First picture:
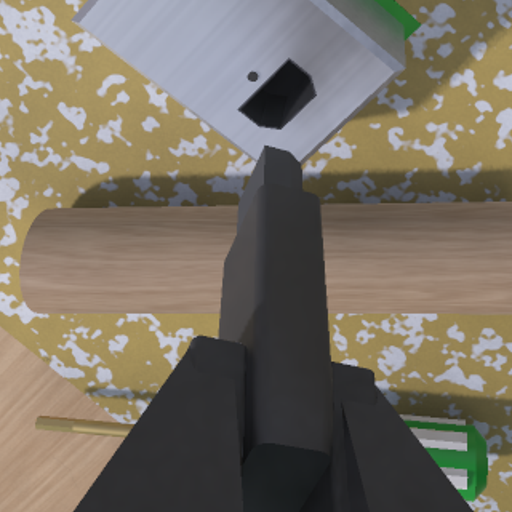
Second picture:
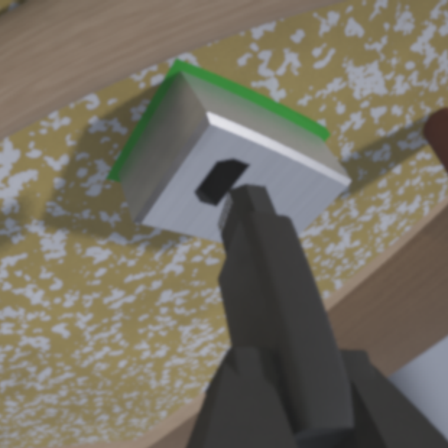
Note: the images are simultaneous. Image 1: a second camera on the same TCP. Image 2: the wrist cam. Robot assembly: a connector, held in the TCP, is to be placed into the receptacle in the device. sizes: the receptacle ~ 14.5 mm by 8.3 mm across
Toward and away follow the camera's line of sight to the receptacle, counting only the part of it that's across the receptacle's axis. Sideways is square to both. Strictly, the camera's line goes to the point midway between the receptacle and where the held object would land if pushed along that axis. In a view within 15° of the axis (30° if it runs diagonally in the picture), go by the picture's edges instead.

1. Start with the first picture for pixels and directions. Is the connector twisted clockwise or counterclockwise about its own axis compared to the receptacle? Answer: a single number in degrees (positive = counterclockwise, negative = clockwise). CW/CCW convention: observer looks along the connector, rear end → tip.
20
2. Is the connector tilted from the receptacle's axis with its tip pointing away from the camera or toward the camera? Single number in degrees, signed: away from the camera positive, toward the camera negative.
-5
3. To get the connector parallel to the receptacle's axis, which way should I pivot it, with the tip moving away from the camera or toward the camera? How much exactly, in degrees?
Away, 5°
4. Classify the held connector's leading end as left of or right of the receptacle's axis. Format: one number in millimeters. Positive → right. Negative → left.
1.8
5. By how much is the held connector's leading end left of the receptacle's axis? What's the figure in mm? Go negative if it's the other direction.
-1.8
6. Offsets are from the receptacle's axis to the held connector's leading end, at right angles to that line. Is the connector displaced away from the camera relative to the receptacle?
Yes
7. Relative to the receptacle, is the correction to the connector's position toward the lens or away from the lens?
Toward the lens
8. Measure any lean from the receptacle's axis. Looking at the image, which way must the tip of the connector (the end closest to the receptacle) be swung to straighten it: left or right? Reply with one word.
right
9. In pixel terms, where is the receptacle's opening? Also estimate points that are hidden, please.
[280, 98]
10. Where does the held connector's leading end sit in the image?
[271, 178]
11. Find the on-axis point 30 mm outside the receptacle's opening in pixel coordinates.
[257, 195]
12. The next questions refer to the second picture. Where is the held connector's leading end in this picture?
[239, 208]
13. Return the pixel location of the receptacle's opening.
[219, 181]
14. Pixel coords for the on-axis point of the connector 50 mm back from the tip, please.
[298, 434]
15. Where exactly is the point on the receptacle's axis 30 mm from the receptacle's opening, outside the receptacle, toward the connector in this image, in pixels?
[264, 278]
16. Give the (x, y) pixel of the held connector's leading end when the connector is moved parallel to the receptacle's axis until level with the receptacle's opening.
[215, 161]
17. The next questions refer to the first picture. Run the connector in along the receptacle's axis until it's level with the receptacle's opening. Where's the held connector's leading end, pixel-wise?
[282, 129]
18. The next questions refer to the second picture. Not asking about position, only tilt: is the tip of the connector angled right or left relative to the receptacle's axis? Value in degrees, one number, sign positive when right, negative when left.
5
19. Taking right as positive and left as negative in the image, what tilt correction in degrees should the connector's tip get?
-5°
